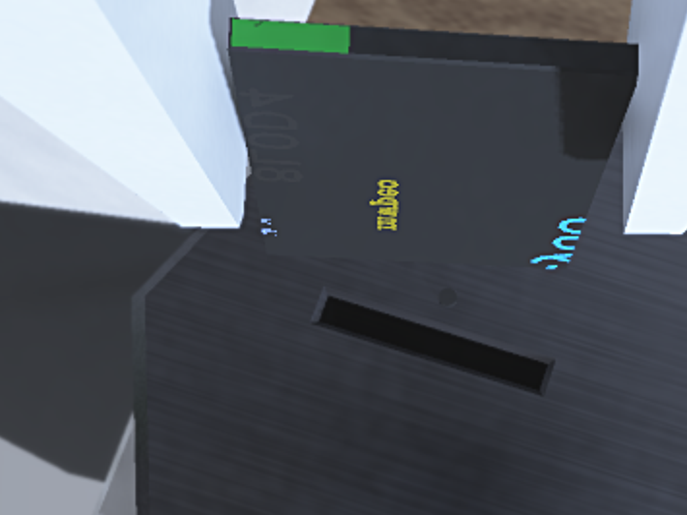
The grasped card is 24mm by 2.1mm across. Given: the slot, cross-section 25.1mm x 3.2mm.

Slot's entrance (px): [432, 340]
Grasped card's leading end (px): [418, 250]
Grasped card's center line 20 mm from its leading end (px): [428, 138]
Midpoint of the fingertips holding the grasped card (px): [434, 151]
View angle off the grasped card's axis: 22°
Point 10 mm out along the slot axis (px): [427, 307]
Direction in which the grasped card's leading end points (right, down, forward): [-0.10, 0.19, 0.98]
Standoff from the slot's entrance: 36.8 mm
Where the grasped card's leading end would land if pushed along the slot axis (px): [438, 387]
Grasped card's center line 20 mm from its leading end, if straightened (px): [400, 132]
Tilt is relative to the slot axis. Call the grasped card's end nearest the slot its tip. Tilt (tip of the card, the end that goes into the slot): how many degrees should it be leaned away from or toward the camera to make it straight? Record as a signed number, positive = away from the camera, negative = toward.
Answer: -2°
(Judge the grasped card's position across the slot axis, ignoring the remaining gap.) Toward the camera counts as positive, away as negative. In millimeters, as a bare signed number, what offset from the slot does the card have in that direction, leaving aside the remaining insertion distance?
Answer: 5.2
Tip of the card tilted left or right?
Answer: Left
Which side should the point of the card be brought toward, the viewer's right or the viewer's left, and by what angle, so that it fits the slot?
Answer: The viewer's right, 5°
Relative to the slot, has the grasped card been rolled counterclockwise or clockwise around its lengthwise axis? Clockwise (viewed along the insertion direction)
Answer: Counterclockwise
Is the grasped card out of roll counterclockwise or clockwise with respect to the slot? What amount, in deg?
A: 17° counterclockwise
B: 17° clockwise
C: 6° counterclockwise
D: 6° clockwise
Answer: A
